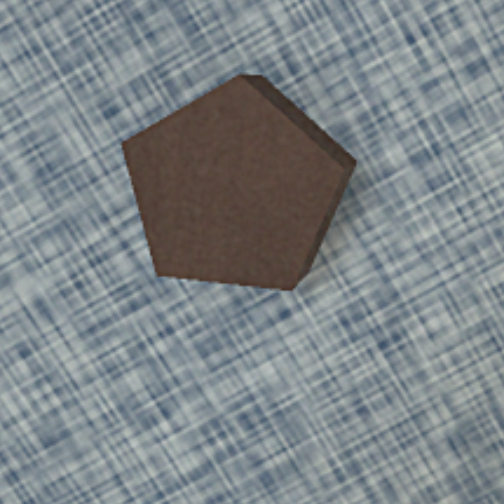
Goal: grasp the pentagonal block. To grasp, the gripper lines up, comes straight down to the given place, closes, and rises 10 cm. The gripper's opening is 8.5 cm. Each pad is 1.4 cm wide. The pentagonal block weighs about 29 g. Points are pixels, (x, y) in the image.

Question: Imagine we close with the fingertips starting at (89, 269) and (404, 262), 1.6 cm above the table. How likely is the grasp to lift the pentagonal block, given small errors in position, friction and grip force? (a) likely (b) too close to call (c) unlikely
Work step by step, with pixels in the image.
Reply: Way in: clear.
The fingers overlap it by 0.6 cm from their tips.
Width at the pads: 4.1 cm
Once gripped, the pads press on it about 20° from head-on.
Weight: about 29 g
Center of mass: (242, 186), 2.1 cm horizontally from the middle of where it's gripped
The pads can hold that.
Answer: a
